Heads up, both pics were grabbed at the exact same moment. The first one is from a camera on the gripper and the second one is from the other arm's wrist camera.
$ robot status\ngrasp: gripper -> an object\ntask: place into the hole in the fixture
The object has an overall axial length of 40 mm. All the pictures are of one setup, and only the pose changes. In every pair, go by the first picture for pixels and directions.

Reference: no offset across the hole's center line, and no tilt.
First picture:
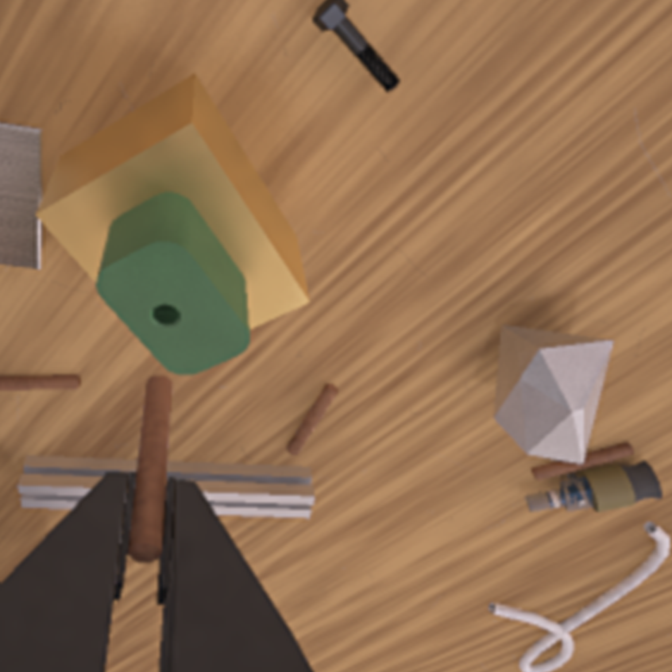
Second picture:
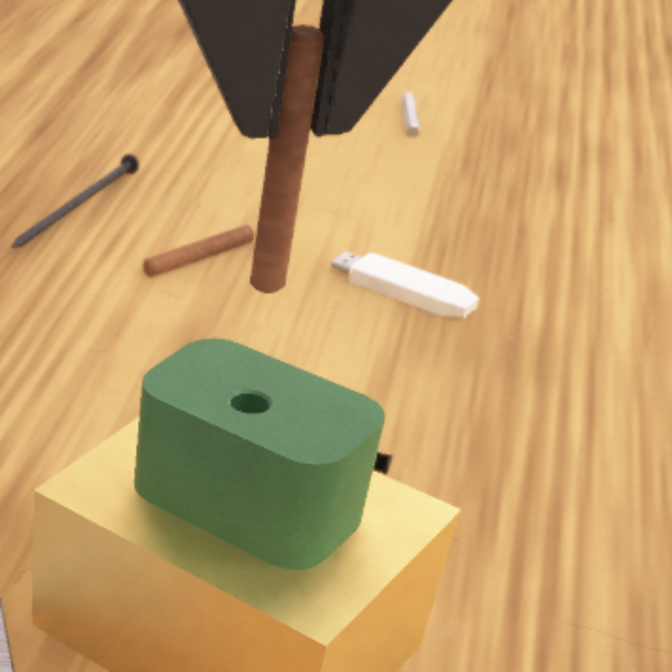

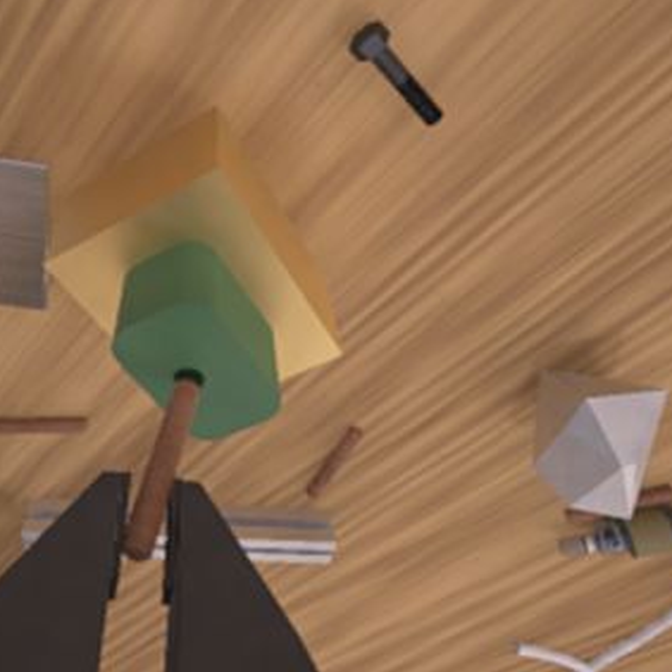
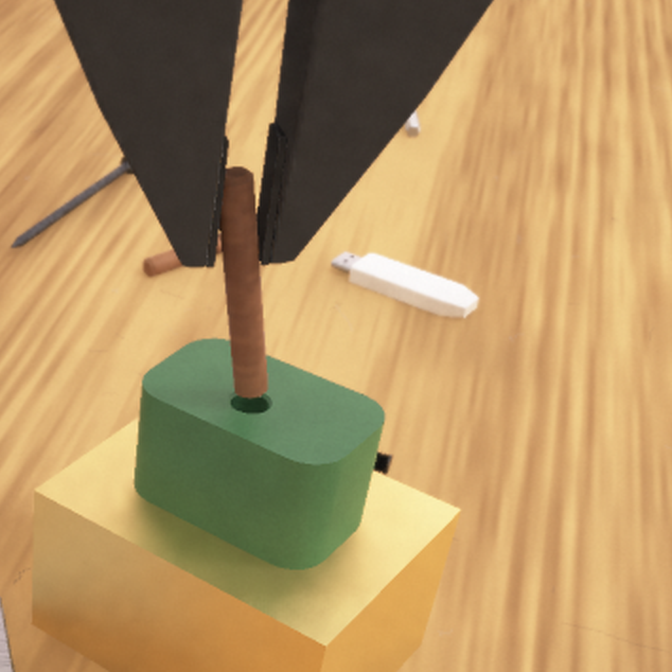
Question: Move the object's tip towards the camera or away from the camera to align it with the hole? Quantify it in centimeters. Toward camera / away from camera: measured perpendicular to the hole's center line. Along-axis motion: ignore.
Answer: 0.01 cm towards

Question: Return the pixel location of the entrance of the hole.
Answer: (188, 380)

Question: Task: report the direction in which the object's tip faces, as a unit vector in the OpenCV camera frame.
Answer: [0.19, -0.57, 0.80]

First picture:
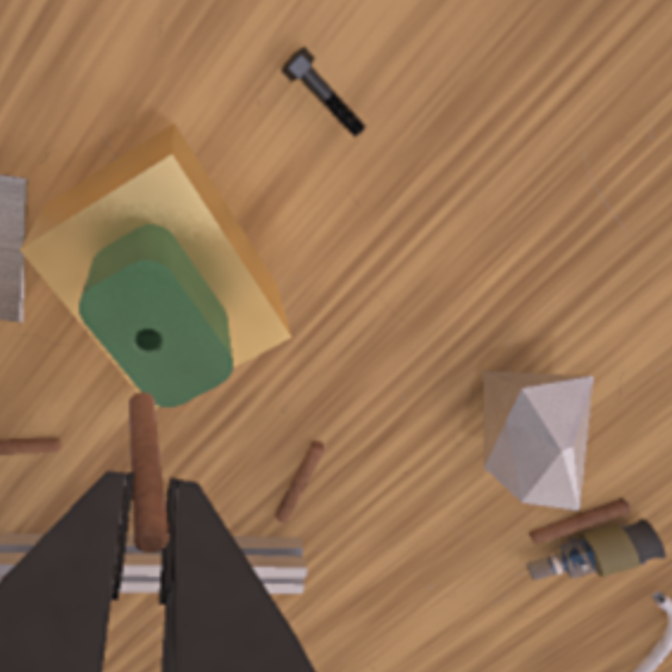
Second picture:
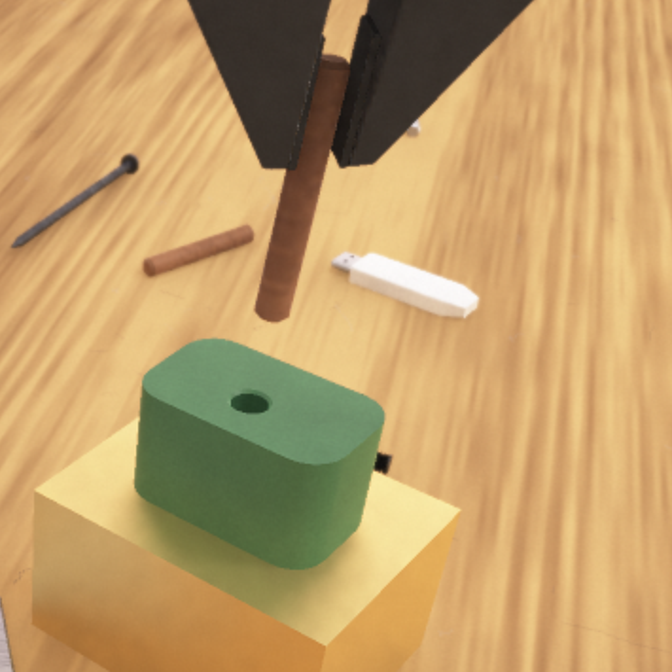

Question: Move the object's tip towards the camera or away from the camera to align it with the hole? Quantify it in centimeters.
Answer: 0.37 cm towards

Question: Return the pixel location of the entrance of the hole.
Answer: (148, 341)

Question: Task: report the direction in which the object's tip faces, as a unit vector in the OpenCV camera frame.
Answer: [-0.14, -0.43, 0.89]

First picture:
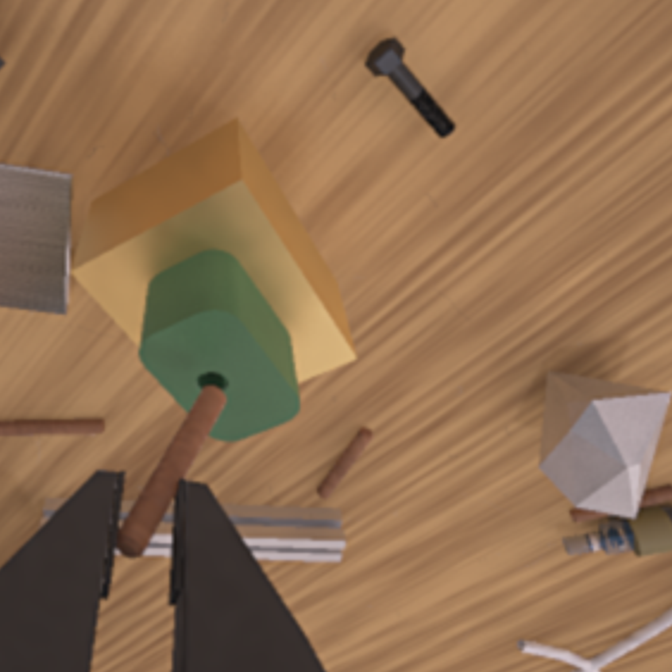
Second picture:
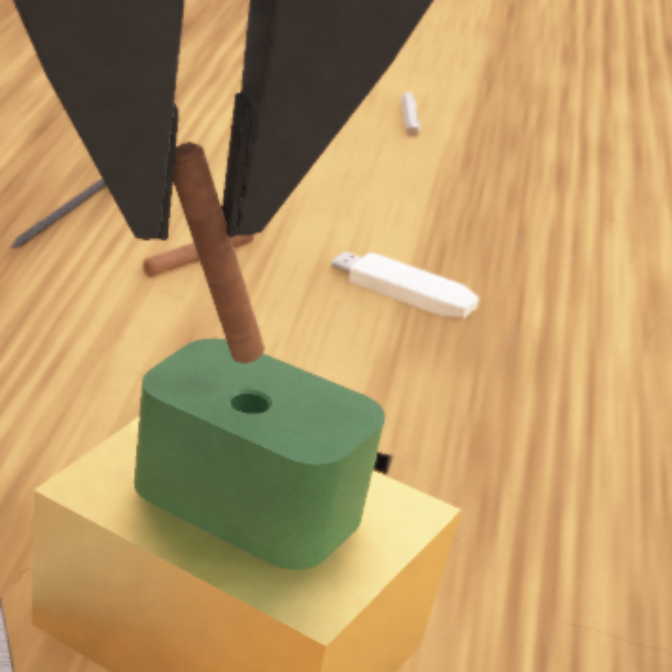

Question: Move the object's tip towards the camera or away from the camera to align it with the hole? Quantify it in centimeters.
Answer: 0.38 cm away

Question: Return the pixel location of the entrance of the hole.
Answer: (211, 383)

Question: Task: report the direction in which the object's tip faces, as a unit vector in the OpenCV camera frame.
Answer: [0.37, -0.52, 0.77]
